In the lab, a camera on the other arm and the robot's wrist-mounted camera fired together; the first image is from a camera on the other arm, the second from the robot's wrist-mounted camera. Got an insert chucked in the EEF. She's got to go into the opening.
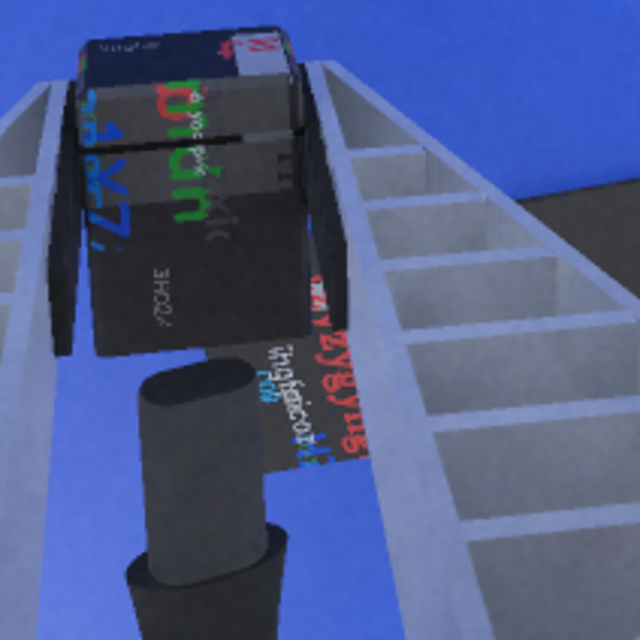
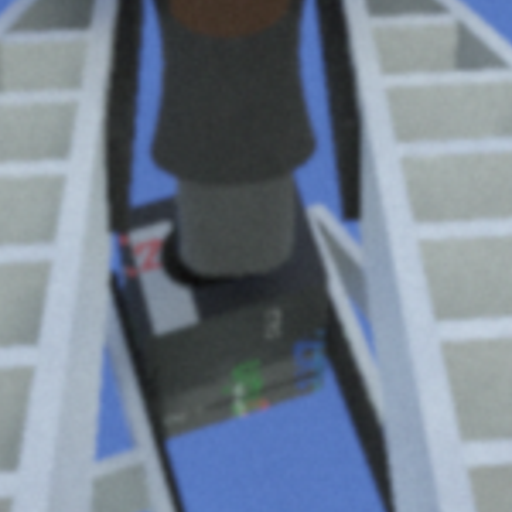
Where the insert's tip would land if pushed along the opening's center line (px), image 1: (194, 326)
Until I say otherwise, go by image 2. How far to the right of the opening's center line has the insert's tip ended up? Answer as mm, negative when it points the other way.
1.6
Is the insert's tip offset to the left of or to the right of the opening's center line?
Right
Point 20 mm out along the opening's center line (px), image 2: (216, 142)
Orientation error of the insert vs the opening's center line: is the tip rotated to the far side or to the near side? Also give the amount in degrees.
0.0°
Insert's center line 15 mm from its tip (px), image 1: (206, 522)
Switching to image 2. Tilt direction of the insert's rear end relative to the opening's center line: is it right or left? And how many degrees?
0.1° right
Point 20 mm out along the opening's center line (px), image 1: (212, 494)
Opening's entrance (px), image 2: (220, 246)
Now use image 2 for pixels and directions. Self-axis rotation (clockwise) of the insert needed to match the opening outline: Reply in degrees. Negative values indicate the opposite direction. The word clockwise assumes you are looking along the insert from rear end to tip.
-14.5
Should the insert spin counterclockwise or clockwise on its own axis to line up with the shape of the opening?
Counterclockwise
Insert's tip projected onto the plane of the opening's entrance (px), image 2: (237, 273)
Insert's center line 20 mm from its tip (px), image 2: (233, 138)
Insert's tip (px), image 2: (236, 246)
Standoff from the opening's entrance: 5.6 mm
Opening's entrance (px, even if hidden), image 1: (201, 307)
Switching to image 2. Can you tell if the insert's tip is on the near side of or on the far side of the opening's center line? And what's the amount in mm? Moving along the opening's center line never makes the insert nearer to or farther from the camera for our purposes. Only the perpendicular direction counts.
3.3 mm to the near side
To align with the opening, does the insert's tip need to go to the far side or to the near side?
Far side
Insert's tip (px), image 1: (197, 380)
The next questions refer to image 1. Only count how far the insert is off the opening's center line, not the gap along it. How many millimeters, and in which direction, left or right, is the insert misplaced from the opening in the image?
0.8 mm, left
